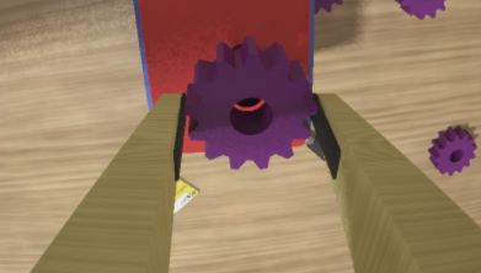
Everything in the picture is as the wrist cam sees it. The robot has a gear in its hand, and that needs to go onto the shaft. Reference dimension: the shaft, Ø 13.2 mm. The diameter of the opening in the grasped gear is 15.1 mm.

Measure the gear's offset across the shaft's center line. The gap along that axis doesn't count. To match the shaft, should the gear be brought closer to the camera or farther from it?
Farther
